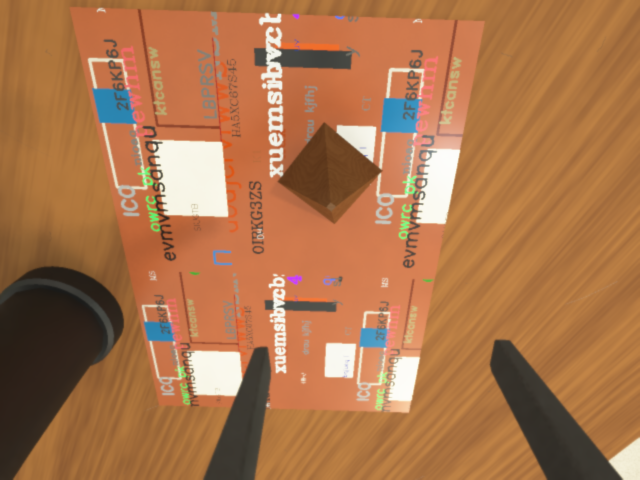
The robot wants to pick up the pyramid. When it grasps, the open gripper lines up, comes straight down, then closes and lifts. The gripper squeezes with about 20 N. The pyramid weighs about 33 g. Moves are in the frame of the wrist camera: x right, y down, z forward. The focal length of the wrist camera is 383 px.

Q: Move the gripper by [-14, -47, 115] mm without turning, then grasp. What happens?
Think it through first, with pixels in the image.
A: Open fingertips: [271, 218] and [379, 214]
Their height above the table: 50 mm
Way in: clear.
The fingers overlap it by 7 mm from their tips.
They meet a corner or a slope.
That's too steep for friction to hold.
Answer: It slips out as the fingers close.
